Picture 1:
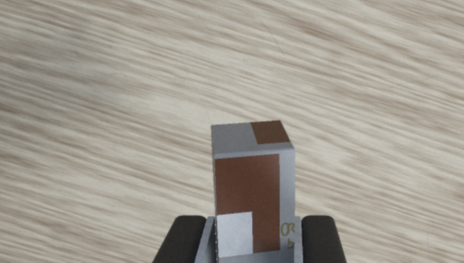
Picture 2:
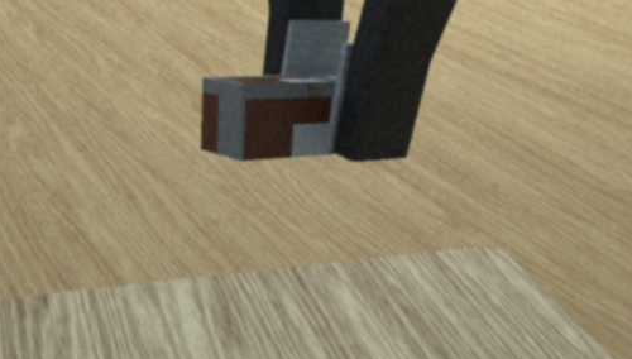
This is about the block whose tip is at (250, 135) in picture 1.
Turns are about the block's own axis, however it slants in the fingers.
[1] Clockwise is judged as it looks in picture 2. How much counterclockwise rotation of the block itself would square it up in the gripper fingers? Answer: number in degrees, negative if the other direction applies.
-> -11

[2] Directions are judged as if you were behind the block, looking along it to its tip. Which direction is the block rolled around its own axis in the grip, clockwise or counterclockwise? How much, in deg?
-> 11° clockwise

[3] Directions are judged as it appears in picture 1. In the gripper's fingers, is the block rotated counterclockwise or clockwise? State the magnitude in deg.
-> 11° counterclockwise

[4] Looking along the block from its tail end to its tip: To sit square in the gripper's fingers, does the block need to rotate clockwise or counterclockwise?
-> counterclockwise

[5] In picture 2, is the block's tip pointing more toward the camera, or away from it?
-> toward
